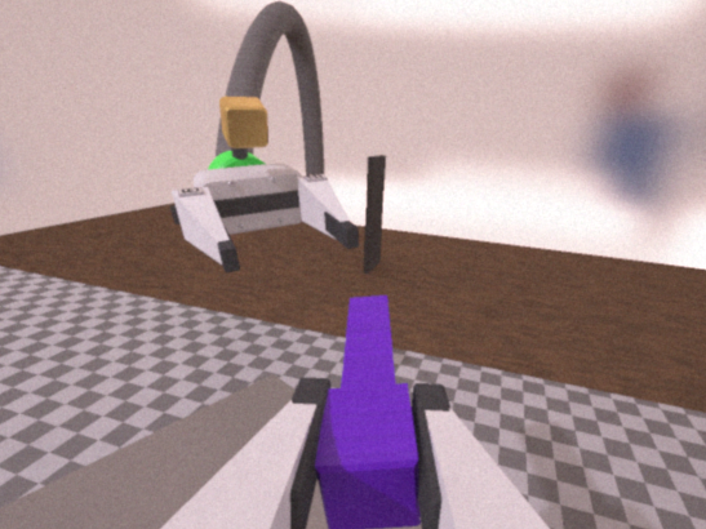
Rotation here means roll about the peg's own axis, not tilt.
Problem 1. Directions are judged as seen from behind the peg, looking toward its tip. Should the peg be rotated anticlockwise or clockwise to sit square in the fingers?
clockwise
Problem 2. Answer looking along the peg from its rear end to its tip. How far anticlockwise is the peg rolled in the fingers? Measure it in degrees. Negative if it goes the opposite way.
+7.1
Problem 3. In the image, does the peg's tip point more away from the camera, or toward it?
away
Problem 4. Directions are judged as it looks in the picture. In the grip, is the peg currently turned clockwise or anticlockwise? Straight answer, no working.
anticlockwise
